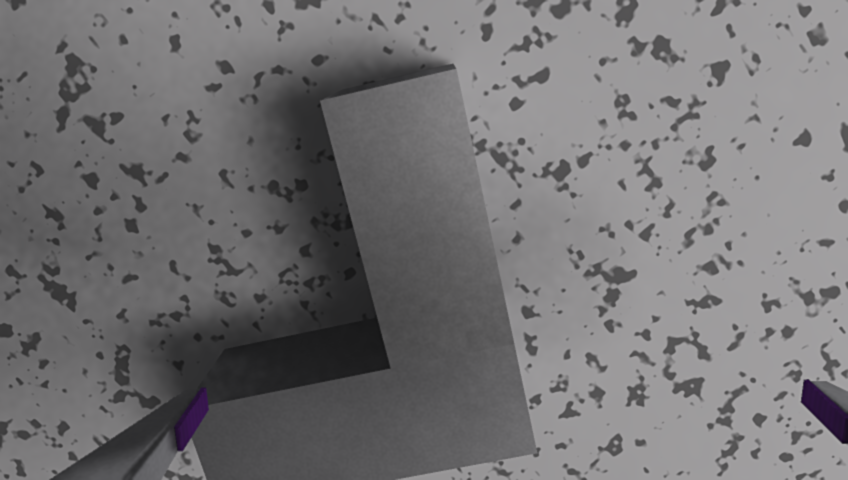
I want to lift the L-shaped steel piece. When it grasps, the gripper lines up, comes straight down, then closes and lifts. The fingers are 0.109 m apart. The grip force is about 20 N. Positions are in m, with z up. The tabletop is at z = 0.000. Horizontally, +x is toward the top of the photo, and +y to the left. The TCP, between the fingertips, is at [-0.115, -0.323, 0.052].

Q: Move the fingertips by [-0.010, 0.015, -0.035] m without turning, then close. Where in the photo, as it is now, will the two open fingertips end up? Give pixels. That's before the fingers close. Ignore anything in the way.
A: [194, 365] and [655, 358]

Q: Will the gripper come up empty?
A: No
